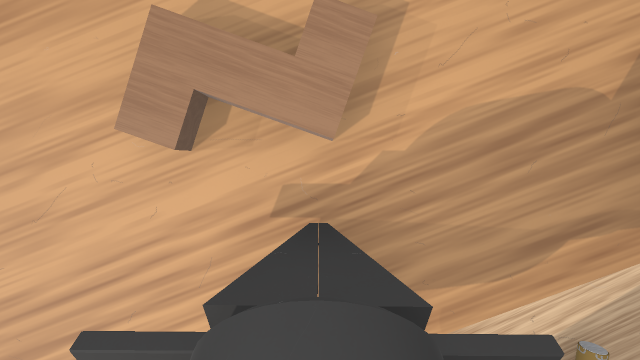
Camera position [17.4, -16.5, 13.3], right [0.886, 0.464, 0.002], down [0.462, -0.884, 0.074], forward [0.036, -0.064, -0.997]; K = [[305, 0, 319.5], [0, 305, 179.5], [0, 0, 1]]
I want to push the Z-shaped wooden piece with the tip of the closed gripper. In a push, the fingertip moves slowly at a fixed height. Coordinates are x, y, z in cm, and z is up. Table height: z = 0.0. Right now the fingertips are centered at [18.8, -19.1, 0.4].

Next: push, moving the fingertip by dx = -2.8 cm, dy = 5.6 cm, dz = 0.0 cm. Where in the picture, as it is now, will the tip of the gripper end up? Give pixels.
[321, 75]

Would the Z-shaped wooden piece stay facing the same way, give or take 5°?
No

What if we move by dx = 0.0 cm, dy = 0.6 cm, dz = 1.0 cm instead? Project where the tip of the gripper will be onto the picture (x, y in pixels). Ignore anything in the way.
[325, 220]
